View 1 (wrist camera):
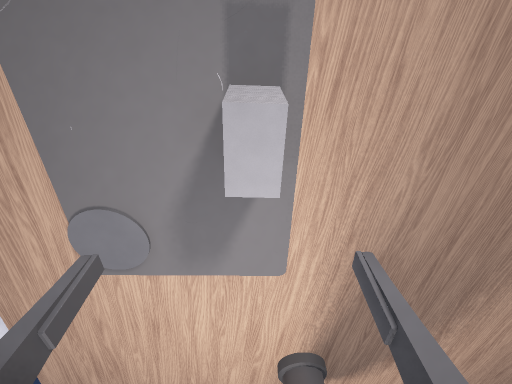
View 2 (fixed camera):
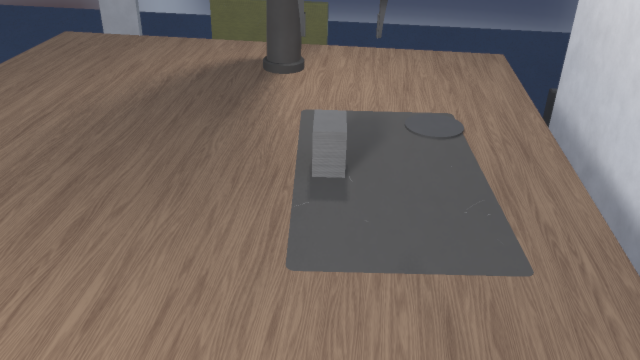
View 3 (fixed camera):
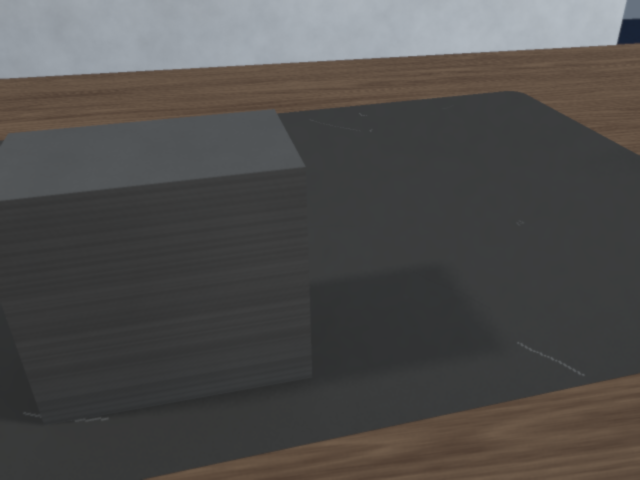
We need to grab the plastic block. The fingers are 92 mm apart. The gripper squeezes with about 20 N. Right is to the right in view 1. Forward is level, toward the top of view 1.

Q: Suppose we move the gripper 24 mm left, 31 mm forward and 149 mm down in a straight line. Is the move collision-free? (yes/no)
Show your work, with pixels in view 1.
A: Path of the gripper's tip: [227, 259] to [209, 91]
Height above the table: 192 mm to 43 mm
After 127 mm, a finger hits the plastic block at [277, 103].
Answer: no
